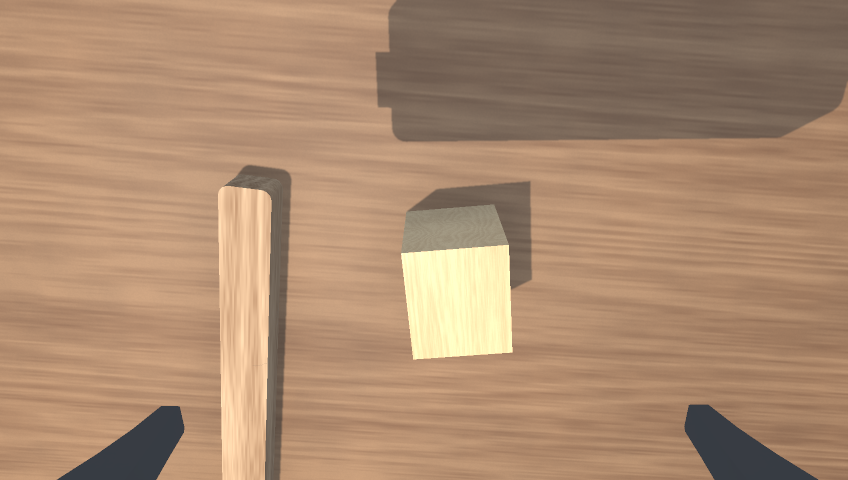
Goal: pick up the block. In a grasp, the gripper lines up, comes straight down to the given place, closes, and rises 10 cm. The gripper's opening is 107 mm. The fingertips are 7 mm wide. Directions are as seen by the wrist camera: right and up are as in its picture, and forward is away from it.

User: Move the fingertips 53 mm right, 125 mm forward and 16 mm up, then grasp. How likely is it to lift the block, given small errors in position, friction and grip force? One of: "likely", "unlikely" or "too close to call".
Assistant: unlikely

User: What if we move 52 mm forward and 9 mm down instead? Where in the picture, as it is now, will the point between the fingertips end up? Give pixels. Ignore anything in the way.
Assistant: (429, 389)

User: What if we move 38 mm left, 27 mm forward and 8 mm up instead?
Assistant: (288, 351)

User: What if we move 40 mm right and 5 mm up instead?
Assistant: (621, 394)

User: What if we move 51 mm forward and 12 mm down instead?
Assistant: (429, 399)
